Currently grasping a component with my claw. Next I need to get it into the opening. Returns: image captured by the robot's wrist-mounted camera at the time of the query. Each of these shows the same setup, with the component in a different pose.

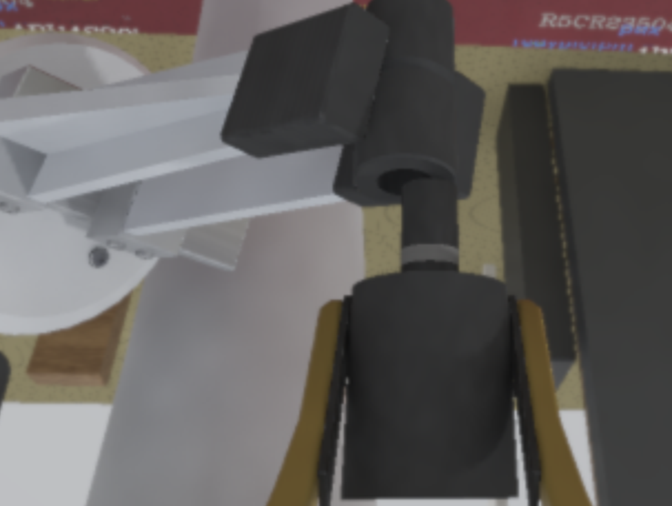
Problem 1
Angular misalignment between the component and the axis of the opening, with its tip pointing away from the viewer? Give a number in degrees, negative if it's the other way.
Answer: -8
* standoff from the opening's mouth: 0.7 mm

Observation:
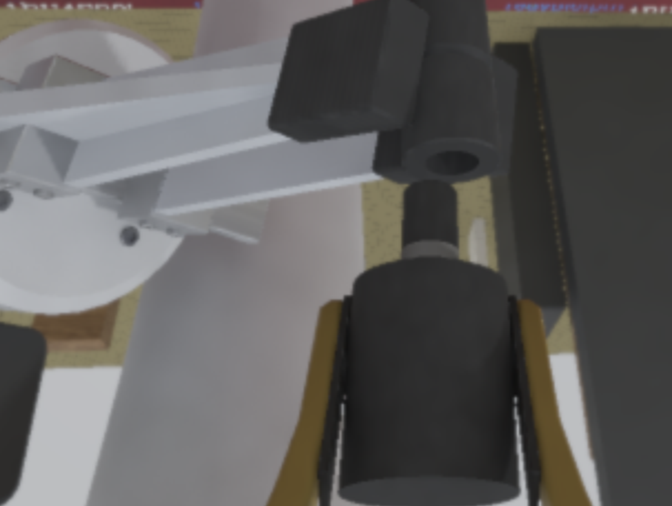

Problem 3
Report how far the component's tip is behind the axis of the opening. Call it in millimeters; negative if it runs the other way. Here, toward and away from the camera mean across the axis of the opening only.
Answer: -0.6

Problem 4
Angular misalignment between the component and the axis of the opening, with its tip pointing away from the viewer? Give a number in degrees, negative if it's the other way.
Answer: 3
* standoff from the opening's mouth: 4.6 mm

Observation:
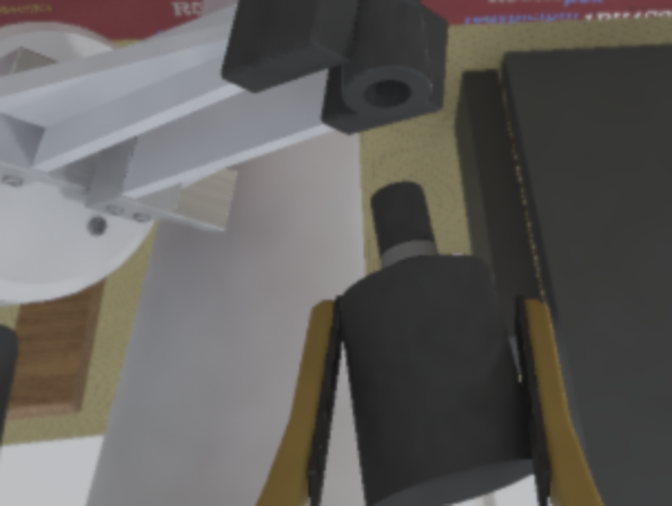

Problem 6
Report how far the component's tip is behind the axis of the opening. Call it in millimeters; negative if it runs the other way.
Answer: -4.9

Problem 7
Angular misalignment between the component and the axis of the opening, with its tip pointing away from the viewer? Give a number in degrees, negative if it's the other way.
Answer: 0
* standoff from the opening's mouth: 20.5 mm

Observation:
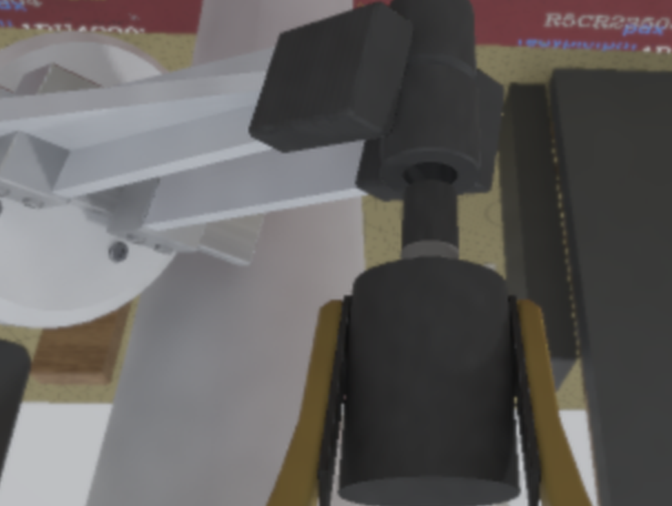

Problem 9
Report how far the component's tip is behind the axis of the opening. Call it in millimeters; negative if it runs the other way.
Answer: 0.0

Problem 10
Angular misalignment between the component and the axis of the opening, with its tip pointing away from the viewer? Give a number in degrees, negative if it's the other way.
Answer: 0
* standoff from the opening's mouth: 2.6 mm

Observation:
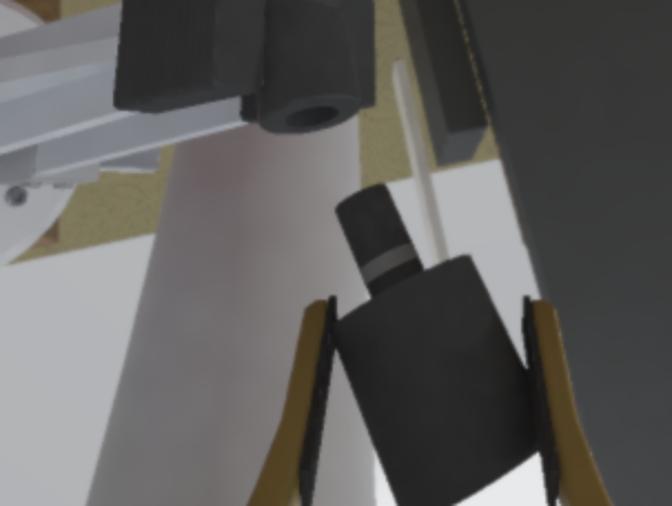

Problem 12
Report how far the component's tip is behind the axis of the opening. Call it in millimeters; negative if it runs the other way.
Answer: 0.1

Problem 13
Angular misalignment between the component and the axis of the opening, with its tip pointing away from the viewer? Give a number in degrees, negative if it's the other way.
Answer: 1
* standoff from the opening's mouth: 12.8 mm

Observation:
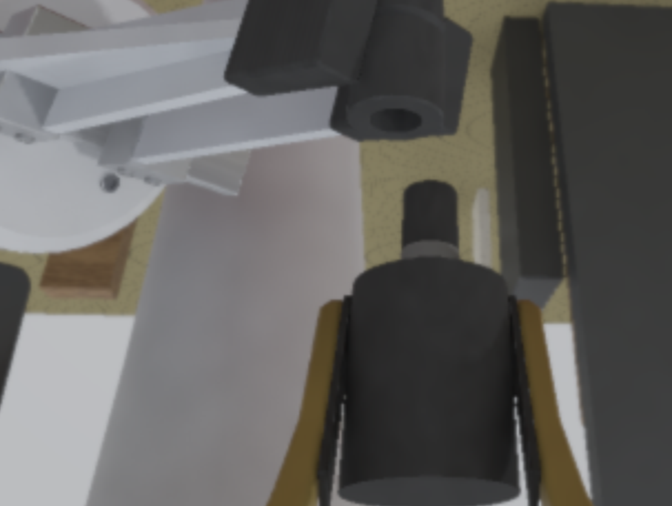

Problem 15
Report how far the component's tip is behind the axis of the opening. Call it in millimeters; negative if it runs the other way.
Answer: -0.3

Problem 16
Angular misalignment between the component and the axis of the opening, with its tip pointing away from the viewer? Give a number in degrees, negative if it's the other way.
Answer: 5
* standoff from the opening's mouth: 11.4 mm

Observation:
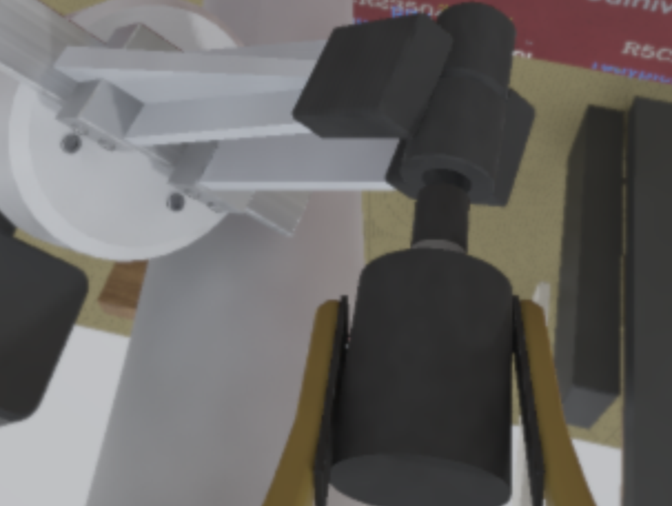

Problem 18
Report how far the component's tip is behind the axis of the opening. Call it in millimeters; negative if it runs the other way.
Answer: -5.9

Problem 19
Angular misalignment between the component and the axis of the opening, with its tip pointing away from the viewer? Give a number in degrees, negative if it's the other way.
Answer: 7
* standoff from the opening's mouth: 5.6 mm
